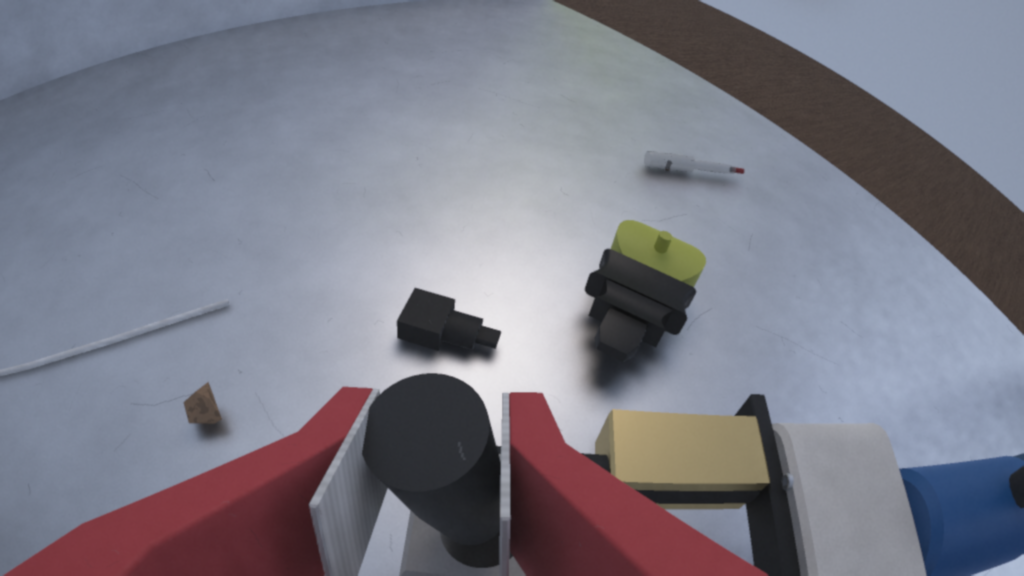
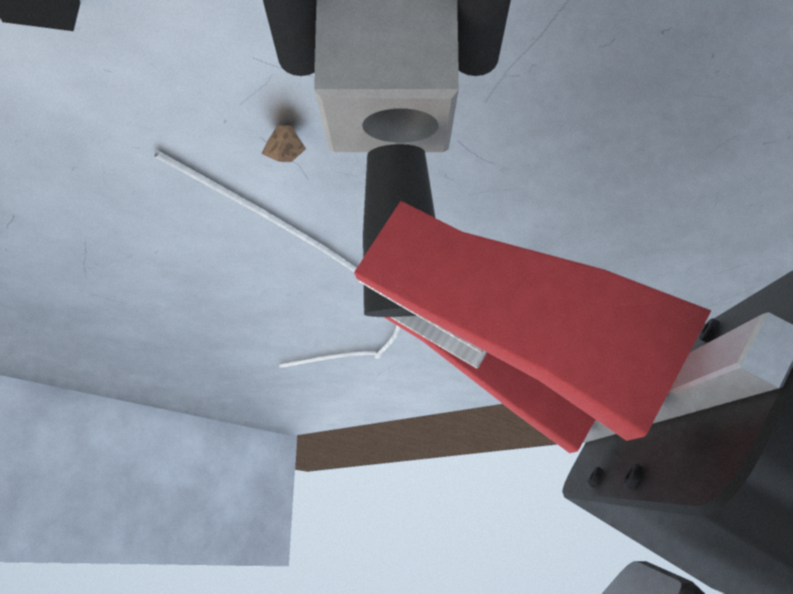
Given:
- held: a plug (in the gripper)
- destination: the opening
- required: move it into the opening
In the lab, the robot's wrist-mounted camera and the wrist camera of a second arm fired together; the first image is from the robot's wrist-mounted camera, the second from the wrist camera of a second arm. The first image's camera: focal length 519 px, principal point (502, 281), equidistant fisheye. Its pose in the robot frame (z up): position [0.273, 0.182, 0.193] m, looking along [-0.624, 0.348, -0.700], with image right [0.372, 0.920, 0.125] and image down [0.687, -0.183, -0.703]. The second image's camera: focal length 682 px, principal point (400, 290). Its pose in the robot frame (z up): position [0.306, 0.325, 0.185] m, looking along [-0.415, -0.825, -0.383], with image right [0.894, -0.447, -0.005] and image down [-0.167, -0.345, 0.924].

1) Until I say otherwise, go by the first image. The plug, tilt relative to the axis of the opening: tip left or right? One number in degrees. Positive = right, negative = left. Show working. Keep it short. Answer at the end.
Tip at (471, 512)
30 mm back along its center line: (436, 453)
If it were straight, that would be at (451, 445)
The difference has a component of 16.7 px left
At about 6.54 px/mm, that's 16.7 / 6.54 = 2.6 mm
Its back end leans asin(2.6 / 30) = 5° that way, so its tip points right
Answer: +5
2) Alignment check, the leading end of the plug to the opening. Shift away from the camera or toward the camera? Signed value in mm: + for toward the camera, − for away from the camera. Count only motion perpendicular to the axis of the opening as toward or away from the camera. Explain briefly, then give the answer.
The first image: tip at (471, 512), opening at (482, 527)
The second image: tip at (396, 154), opening at (400, 126)
Let g be the gap along the axis, d the offset away from the first image's camera, and s the offset to the right in the first image
s ≈ -1.3 mm
In the first image it looks 3.6 mm out along the axis: 0.33 g + 0.94 d + 0.02 s = 3.6
In the second image it looks 6.5 mm out along the axis: 0.9 g + 0.15 d - 0.41 s = 6.5
Solving: g = 6.4 mm, d = 1.6 mm
Answer: +1.6
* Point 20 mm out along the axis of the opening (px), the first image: (473, 492)
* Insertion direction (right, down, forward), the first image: [0.05, 0.71, 0.70]
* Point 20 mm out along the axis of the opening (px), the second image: (400, 205)
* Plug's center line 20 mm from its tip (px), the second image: (400, 235)
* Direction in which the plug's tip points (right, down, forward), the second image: [-0.05, -0.99, 0.14]
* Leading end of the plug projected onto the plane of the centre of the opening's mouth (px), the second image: (396, 129)
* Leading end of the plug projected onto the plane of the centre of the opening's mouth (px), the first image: (474, 522)
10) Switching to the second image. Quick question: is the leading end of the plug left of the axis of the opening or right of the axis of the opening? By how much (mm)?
Left, 1.0 mm
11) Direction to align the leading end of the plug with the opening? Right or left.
Right
